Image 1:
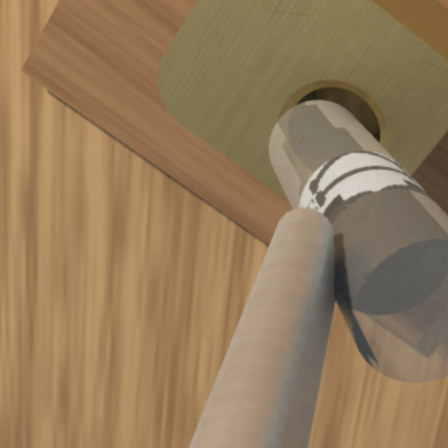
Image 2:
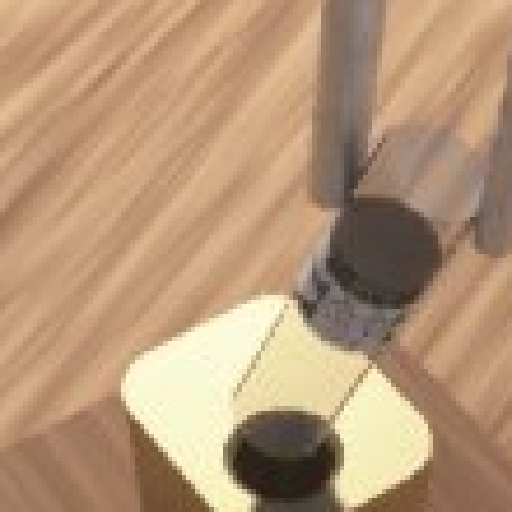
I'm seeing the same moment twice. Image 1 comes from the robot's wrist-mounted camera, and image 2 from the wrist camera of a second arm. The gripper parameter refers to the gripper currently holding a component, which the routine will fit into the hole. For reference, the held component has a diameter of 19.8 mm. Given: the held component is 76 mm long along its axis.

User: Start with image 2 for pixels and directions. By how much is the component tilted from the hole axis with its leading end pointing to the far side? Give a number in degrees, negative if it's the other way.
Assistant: 7
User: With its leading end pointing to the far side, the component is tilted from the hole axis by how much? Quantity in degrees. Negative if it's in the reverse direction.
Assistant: 7
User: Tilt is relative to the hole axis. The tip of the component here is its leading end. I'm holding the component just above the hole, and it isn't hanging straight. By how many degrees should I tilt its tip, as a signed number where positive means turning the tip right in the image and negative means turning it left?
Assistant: 20°
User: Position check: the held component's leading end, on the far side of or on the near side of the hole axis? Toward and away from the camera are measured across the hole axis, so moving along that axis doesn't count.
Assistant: Far side
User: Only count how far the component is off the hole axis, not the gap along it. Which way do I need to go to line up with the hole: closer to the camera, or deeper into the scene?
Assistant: Closer to the camera.
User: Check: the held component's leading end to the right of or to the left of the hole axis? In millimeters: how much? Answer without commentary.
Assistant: 1 mm left
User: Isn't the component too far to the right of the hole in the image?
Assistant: No
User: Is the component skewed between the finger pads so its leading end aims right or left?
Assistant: Left
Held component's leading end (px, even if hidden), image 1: [316, 146]
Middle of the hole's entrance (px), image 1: [332, 135]
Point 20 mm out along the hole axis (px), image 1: [314, 164]
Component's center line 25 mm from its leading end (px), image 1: [342, 184]
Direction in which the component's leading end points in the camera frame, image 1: [-0.29, -0.36, 0.88]
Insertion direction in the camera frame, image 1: [0.08, -0.39, 0.92]
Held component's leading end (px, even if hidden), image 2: [276, 417]
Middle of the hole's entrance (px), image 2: [283, 454]
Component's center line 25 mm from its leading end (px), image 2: [321, 347]
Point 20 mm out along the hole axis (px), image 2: [281, 389]
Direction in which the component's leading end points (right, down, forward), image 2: [-0.37, 0.45, 0.81]
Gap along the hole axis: 10 mm
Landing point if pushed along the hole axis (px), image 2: [277, 450]
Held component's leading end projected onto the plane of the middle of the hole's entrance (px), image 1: [325, 132]
